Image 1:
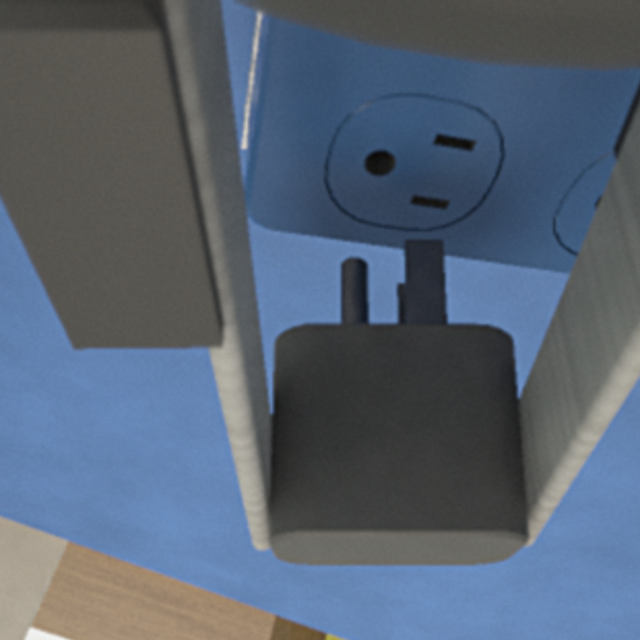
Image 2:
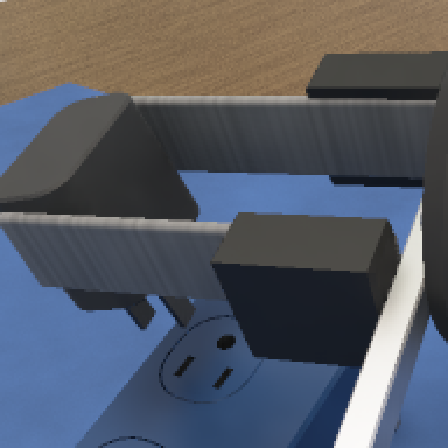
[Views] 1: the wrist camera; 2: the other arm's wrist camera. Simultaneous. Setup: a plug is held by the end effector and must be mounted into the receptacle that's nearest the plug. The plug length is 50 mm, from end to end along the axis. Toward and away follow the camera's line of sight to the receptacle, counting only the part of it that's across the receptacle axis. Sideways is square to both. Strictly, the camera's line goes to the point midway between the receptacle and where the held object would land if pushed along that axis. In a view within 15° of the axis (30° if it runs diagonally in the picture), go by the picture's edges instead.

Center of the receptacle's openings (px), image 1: [413, 168]
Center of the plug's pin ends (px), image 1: [388, 263]
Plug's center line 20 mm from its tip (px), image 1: [391, 370]
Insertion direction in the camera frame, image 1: [-0.02, -0.89, 0.46]
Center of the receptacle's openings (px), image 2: [214, 357]
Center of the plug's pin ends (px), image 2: [177, 306]
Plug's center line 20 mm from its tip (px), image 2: [135, 247]
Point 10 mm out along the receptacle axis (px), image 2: [201, 332]
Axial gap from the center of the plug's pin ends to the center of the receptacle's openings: 14 mm
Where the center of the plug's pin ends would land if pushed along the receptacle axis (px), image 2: [196, 343]
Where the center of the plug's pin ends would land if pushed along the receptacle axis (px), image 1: [384, 202]
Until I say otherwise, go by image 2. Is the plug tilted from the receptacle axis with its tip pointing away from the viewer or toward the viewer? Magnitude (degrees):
Toward, 8°
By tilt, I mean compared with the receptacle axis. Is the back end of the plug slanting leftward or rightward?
It slants leftward.
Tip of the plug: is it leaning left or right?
Right.
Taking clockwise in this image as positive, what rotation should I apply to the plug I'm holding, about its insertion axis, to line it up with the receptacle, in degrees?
+12°
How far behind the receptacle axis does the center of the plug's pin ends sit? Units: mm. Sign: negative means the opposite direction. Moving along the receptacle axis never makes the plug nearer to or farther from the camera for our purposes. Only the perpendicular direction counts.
8
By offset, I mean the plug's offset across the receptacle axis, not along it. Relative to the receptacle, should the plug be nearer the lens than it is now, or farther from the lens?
Nearer
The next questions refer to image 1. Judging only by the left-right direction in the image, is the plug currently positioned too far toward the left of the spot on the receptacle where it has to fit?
Yes
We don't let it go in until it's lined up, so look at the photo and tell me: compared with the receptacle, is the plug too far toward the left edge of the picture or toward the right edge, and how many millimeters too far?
Toward the left edge, 5 mm
